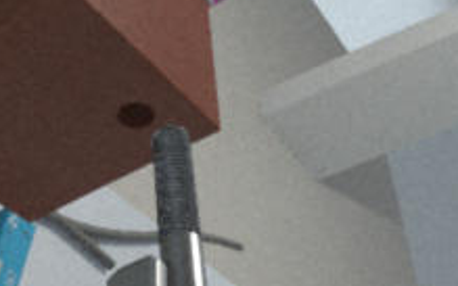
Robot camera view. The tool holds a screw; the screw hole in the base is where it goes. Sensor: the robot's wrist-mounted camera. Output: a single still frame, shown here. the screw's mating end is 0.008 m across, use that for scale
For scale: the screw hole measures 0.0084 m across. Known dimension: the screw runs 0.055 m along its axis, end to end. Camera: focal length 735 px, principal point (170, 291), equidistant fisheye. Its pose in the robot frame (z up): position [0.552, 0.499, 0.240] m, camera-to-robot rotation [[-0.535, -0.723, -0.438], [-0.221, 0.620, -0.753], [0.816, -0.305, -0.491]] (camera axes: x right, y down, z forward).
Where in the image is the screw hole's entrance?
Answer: (136, 115)

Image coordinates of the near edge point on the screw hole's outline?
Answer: (135, 102)

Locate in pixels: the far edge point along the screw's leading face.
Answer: (170, 152)

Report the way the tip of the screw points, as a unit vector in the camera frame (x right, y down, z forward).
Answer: [-0.06, -0.79, 0.61]

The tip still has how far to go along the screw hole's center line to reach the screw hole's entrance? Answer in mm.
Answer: 11 mm

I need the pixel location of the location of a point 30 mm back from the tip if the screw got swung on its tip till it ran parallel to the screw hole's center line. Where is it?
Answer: (175, 263)

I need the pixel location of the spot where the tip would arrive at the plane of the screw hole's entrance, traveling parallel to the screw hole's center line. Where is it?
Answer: (169, 99)

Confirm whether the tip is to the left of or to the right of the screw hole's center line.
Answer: Right

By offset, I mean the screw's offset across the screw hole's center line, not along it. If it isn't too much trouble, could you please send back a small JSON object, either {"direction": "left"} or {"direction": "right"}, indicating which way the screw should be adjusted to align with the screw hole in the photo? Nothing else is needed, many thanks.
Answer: {"direction": "left"}

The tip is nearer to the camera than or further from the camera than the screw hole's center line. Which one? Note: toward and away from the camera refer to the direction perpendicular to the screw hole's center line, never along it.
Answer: Nearer

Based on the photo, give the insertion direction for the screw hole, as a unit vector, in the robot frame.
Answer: [0.43, -0.90, 0.00]

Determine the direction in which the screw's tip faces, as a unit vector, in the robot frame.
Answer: [0.34, -0.94, -0.11]

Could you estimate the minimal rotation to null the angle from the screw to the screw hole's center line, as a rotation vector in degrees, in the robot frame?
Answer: [-6, -3, 6]

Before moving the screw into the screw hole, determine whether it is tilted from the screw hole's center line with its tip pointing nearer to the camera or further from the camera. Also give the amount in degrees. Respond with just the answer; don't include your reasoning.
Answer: Further, 8°

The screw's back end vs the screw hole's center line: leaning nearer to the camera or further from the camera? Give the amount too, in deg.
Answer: Nearer, 8°

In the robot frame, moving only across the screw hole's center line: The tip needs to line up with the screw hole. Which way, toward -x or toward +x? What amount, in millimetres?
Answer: 0 mm
